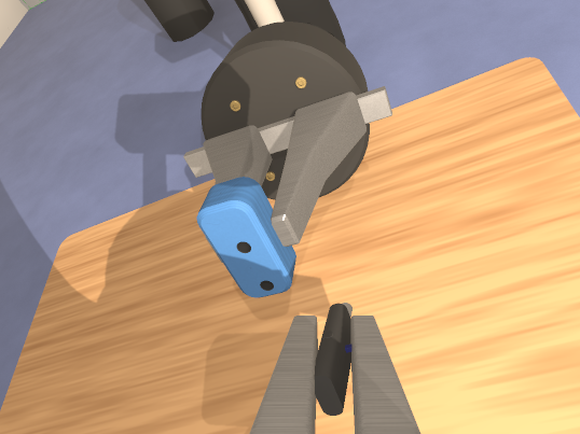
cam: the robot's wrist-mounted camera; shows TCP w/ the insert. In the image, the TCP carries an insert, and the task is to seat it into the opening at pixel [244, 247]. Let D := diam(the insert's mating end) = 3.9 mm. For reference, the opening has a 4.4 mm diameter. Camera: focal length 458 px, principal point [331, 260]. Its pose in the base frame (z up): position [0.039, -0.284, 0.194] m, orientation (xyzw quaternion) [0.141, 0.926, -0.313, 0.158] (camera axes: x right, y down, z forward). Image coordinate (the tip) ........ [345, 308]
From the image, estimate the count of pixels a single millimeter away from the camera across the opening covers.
2.3
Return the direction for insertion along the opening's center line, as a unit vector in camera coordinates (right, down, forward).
[0.05, -0.64, 0.77]
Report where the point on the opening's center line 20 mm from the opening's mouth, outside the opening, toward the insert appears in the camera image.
[230, 289]
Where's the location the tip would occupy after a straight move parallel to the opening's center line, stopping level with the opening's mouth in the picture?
[347, 252]
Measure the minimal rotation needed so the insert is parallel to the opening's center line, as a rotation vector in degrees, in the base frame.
[-13, 1, 1]
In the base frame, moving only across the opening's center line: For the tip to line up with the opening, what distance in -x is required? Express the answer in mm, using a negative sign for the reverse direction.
-30.5
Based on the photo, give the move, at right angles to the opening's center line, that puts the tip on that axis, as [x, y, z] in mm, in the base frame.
[30.5, -7.3, 12.9]
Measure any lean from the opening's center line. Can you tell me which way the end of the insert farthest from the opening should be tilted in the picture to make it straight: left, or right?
Right
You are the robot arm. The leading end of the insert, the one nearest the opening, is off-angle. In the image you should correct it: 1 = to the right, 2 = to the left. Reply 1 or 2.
2
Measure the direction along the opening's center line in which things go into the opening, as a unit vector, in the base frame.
[-0.12, -0.96, -0.25]
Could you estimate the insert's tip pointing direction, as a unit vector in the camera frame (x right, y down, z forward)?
[0.15, -0.47, 0.87]
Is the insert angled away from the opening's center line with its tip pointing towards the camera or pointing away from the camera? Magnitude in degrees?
Away, 10 deg
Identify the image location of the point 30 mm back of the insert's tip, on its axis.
[329, 382]
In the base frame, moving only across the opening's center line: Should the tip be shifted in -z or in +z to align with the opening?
+z
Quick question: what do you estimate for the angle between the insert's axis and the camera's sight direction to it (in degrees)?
35 deg
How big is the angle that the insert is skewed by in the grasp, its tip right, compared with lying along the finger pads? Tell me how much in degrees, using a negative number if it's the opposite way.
9
